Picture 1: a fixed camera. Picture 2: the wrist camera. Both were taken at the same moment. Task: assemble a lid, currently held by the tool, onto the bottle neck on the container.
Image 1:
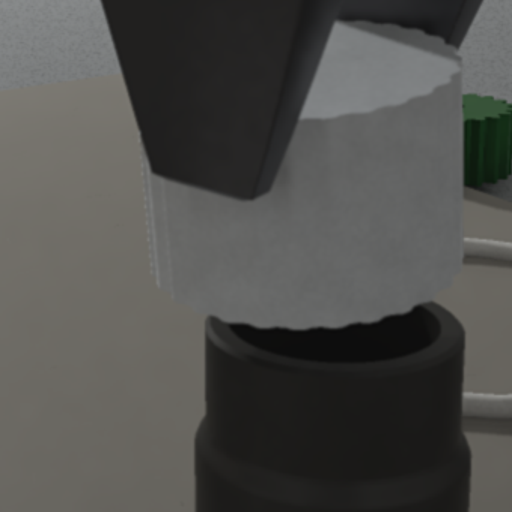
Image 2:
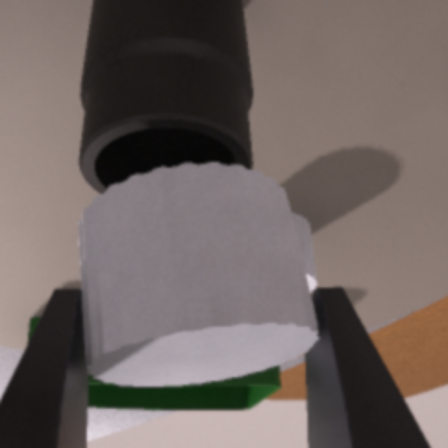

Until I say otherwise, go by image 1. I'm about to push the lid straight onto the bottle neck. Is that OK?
Not yet. Swing the lid's back end 3° right and 6° farther from the camera, pivoting on its leading end. Shift the lid 4.0 mm right and 2.1 mm farther from the camera. Then slide it straight on.
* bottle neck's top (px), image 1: [332, 321]
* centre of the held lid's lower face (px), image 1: [303, 257]
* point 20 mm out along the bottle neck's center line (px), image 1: [335, 182]
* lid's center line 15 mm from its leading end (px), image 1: [298, 154]
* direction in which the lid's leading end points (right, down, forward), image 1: [0.12, 0.93, 0.36]
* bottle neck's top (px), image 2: [165, 171]
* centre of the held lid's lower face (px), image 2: [184, 222]
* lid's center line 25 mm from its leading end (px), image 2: [202, 349]
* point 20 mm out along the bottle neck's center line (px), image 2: [165, 265]
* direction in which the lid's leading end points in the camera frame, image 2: [-0.12, -0.85, 0.51]
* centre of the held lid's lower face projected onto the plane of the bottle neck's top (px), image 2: [183, 178]
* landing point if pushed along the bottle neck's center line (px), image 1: [302, 326]
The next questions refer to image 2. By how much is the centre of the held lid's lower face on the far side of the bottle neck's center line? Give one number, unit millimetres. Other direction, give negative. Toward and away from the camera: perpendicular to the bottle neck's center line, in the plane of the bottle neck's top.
2.7
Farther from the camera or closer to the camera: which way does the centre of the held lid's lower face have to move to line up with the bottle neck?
closer
